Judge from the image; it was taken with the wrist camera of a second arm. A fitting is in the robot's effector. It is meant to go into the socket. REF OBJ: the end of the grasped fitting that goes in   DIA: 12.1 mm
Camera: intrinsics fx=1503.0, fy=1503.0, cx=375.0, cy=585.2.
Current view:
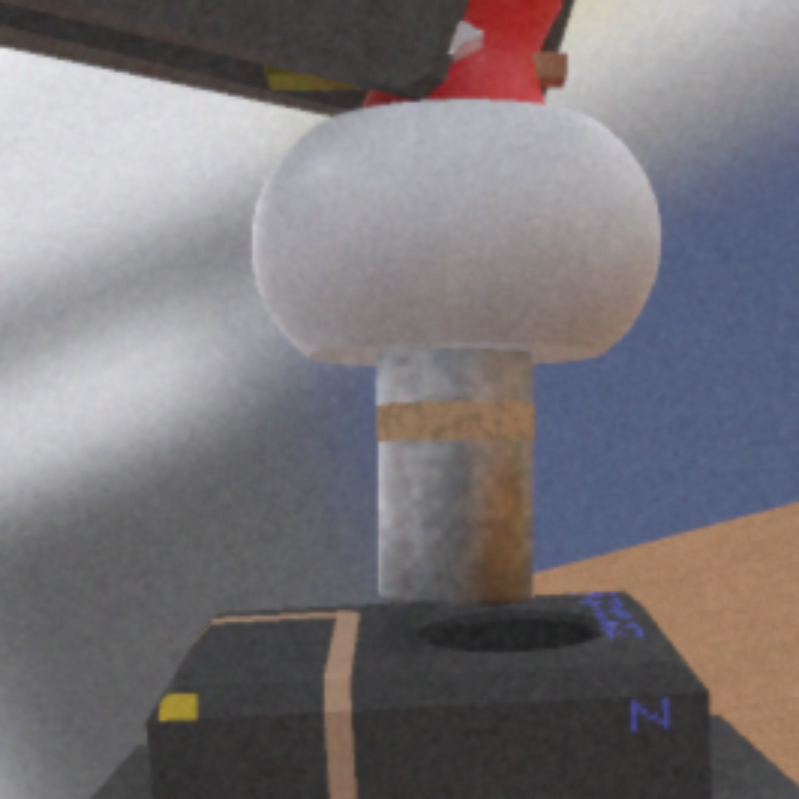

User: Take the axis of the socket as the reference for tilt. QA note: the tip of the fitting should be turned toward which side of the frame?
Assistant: Right
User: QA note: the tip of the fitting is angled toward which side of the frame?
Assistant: Left
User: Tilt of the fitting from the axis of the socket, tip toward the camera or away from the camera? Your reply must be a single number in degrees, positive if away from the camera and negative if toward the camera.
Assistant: -7
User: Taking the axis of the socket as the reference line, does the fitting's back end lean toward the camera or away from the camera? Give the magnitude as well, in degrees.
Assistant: Away, 7°
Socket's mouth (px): [512, 630]
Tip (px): [456, 600]
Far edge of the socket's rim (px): [510, 611]
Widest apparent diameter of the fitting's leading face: 146 px
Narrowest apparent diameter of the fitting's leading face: 11 px
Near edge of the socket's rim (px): [515, 650]
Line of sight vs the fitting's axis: 86°
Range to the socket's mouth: 12.0 cm
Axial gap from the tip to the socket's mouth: 3 mm
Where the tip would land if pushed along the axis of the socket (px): [458, 636]
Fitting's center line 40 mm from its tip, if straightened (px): [430, 68]
